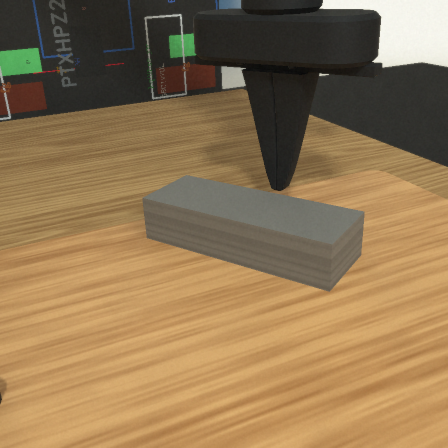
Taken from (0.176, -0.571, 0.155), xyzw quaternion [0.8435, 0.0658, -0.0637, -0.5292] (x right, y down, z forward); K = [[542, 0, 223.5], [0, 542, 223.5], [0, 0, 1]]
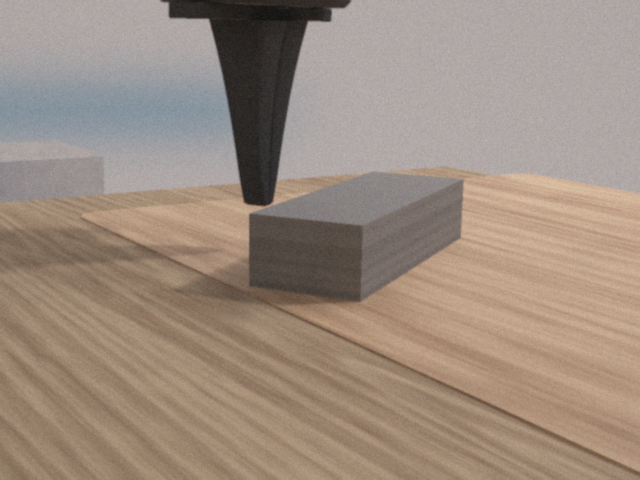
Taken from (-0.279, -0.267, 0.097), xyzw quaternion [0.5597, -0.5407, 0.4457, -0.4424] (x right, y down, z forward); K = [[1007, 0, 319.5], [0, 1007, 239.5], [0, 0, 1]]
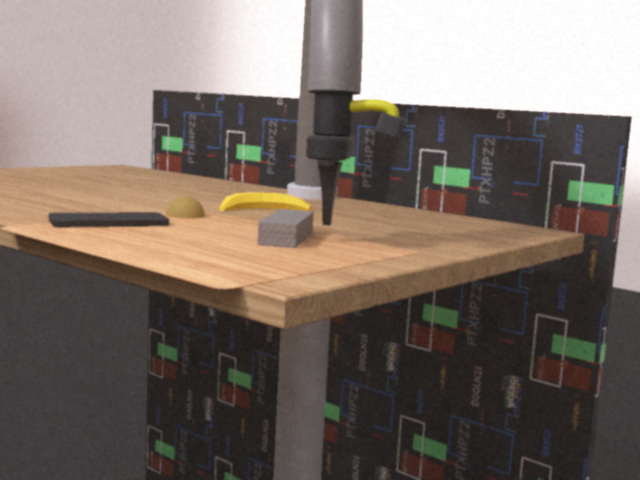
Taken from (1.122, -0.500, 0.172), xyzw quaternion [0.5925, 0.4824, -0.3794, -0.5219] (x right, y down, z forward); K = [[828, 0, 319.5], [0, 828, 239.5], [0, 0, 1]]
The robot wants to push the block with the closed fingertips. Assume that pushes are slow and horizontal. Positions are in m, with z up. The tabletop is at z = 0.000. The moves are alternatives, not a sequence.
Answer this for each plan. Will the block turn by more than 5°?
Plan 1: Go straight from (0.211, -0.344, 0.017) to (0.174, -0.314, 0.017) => No.
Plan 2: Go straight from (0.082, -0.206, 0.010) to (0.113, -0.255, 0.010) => Yes.
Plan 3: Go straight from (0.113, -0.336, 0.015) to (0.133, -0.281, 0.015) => No.
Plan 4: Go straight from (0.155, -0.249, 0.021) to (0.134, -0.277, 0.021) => No.
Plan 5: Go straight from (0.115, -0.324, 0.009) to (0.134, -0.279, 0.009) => No.
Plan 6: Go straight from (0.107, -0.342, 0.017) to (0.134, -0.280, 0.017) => No.
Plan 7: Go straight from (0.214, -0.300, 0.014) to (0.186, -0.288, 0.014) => No.
